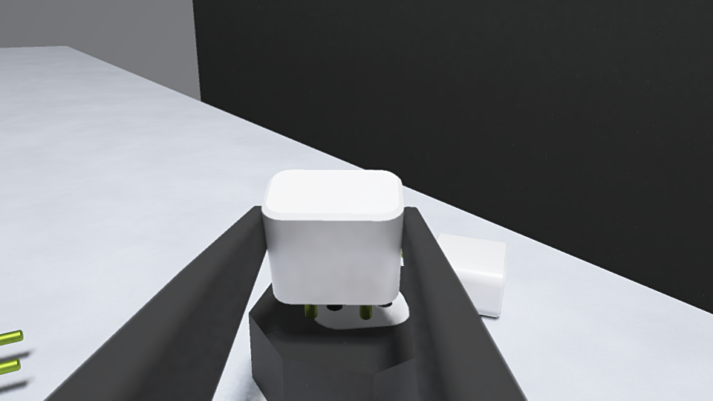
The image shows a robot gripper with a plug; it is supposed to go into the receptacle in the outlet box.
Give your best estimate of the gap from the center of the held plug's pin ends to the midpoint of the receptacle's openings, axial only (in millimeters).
4.2
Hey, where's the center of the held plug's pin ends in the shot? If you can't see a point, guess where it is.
(338, 315)
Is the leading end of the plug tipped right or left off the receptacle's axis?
right
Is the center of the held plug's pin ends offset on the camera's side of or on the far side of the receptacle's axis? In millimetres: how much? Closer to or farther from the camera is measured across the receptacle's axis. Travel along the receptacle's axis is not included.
14.0 mm to the camera's side
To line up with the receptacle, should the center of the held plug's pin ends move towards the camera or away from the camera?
away
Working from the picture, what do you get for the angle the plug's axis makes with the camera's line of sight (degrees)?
42
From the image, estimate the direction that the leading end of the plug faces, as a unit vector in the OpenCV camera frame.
[0.01, 0.81, 0.58]
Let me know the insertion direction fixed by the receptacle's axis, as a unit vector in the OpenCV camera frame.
[-0.02, 0.93, 0.36]
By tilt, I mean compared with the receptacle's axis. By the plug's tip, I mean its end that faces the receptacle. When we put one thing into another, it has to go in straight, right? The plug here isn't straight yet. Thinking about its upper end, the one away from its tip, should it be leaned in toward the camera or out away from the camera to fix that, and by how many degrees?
Out away from the camera, 14 degrees.
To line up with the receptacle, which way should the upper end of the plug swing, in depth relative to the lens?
Away from the lens
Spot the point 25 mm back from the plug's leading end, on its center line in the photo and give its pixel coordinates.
(336, 262)
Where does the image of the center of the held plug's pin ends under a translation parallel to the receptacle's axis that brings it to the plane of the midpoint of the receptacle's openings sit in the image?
(338, 326)
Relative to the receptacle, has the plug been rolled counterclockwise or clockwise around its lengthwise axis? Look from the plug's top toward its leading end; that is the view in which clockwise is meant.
clockwise
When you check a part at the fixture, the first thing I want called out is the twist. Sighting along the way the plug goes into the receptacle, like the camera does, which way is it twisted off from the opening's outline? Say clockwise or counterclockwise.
clockwise
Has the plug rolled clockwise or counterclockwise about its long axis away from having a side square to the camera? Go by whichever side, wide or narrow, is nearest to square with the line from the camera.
clockwise
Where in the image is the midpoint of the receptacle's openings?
(359, 304)
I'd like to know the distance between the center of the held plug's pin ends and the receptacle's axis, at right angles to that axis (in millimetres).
15.9
